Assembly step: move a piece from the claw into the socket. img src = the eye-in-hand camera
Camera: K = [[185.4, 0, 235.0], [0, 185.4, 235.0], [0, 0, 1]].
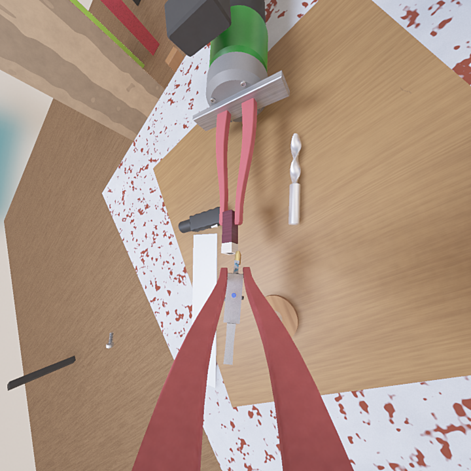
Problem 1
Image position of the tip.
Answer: [237, 250]
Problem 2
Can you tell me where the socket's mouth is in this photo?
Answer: [229, 253]
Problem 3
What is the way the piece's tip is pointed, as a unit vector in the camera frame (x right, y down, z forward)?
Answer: [0.09, -0.98, 0.16]
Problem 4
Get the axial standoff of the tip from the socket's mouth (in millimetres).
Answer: 1.5 mm
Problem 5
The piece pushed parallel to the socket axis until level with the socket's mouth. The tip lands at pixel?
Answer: [237, 249]
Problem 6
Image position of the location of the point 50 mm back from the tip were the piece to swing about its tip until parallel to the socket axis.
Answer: [237, 321]
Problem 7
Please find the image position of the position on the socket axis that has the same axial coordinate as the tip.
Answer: [229, 255]
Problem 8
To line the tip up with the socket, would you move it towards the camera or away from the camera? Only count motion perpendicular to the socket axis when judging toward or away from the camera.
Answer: Away
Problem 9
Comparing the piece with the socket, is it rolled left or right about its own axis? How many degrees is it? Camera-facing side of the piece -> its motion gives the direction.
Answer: Can't tell exactly from this view: probably between 19° right and 78° right. A closer look or another angle would help.
